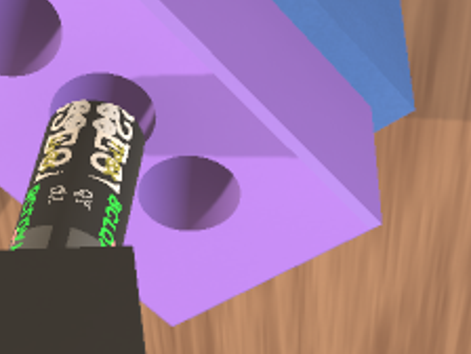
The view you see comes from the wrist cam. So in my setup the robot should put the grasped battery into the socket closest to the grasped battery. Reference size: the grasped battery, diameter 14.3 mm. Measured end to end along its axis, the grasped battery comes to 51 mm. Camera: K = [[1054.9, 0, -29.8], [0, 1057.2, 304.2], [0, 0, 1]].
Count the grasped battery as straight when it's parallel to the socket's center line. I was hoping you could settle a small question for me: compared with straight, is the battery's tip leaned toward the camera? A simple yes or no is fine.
Yes
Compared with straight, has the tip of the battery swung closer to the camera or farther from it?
closer
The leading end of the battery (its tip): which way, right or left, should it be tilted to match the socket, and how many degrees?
Left, 3°
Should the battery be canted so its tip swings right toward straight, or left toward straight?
Left
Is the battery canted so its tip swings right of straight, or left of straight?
Right
